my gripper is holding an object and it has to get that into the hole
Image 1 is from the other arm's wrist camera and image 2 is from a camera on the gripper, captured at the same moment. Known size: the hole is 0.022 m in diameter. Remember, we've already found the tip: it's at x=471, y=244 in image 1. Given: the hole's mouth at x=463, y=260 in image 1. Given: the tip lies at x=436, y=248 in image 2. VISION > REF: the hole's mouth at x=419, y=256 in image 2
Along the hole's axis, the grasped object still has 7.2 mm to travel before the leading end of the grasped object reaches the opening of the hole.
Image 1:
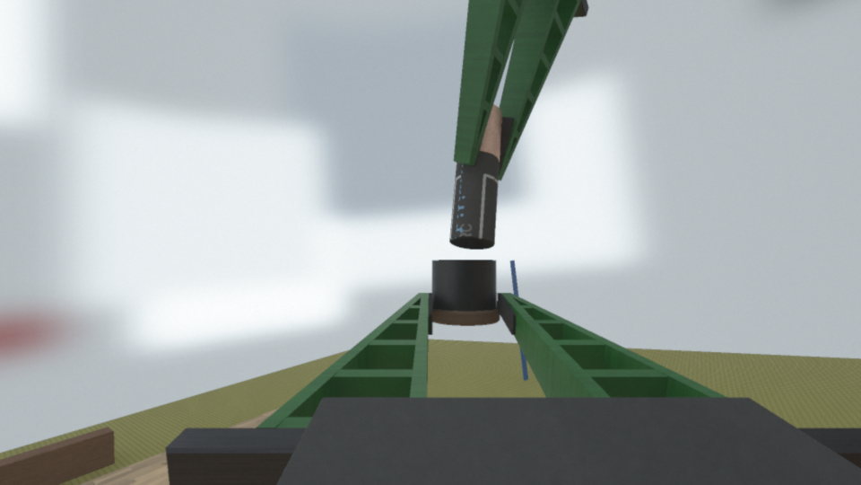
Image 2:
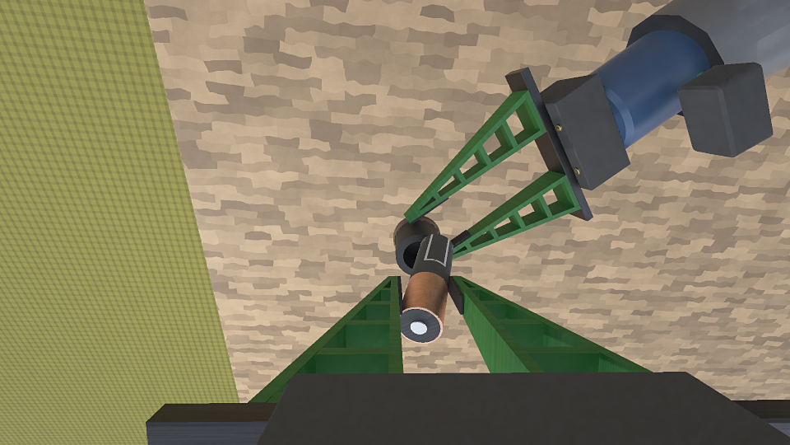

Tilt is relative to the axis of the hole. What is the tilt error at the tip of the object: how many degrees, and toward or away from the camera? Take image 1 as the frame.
13° toward the camera

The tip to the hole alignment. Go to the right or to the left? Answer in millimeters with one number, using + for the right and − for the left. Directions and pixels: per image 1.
-4

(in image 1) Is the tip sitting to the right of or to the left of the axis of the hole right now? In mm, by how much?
right, 4 mm

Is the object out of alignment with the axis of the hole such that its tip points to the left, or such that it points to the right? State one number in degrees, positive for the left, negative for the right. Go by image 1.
5

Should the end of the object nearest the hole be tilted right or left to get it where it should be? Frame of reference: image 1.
right

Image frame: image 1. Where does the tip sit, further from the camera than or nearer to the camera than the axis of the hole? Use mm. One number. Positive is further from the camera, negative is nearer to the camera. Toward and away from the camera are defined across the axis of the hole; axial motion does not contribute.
-13

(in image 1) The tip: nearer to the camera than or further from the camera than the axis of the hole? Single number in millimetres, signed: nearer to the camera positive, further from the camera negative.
13

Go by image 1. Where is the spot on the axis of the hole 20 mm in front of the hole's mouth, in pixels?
x=463, y=220

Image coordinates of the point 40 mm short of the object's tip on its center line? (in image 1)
x=477, y=166

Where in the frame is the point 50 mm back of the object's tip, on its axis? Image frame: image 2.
x=425, y=298

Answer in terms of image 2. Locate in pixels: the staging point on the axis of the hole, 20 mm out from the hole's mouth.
x=422, y=272

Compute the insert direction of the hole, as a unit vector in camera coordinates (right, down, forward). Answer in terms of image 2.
[-0.01, -0.40, 0.91]

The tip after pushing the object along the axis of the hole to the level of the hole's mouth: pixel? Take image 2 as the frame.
x=435, y=243

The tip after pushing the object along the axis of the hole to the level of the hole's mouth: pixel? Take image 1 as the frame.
x=471, y=259
